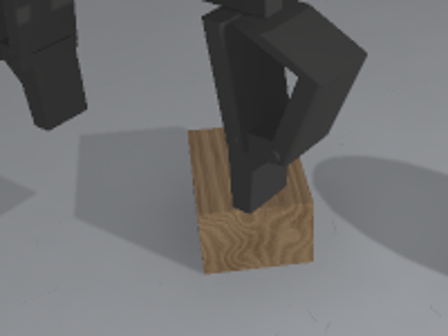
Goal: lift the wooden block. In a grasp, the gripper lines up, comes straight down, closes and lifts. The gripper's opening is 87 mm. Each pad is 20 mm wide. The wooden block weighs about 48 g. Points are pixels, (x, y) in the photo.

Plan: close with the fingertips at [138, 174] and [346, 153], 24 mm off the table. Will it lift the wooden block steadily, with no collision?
Yes.
